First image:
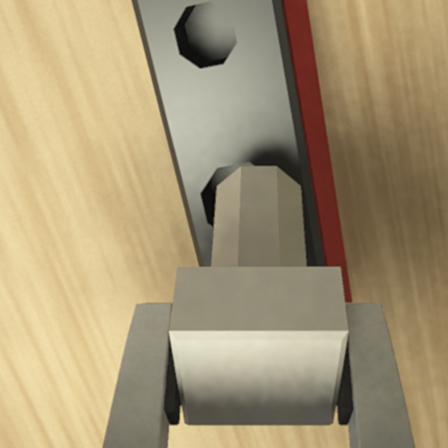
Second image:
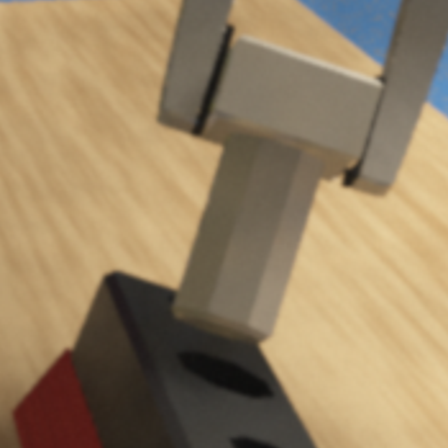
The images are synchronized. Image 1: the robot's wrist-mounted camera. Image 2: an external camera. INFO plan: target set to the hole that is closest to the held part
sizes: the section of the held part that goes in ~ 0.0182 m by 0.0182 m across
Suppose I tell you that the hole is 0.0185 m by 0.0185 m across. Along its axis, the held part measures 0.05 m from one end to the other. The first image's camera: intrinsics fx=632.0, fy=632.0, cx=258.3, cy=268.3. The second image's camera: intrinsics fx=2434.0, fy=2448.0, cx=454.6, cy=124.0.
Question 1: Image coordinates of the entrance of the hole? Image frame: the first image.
(241,202)

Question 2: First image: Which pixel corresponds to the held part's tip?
(258,196)

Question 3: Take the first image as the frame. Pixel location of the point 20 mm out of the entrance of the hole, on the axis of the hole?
(233,232)

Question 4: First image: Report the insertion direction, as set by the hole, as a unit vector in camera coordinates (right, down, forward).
[0.06, -0.41, 0.91]

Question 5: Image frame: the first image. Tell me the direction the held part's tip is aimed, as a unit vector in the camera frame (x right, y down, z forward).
[0.00, -0.72, 0.69]

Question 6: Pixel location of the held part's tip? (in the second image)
(219,329)

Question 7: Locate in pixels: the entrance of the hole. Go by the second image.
(225,374)

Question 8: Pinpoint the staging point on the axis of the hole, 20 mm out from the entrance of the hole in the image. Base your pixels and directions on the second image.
(267,276)

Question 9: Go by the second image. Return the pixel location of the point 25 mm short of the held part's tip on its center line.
(260,199)

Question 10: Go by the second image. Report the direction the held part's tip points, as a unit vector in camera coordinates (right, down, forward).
[-0.28, 0.93, -0.22]

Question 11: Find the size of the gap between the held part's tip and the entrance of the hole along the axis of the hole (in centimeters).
0.87

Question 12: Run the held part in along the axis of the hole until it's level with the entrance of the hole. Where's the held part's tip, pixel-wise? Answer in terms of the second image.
(201,372)

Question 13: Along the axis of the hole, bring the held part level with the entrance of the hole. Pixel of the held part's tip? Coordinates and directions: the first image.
(260,184)

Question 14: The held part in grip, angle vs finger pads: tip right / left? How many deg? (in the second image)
0 deg

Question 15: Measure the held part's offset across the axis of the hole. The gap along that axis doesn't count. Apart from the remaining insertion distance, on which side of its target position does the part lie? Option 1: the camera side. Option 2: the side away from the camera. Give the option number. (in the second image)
1

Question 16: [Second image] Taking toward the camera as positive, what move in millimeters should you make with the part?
-4.9 mm

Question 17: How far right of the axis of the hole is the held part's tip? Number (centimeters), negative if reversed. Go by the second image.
-0.42

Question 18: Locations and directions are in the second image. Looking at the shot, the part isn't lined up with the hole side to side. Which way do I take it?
Right

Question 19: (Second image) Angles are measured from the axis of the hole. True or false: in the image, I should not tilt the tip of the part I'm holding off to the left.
False

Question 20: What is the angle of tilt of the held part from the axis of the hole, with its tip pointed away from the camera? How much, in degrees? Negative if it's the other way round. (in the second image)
-21

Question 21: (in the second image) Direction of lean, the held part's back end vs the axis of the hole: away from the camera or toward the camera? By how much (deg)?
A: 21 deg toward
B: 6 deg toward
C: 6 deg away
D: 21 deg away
D
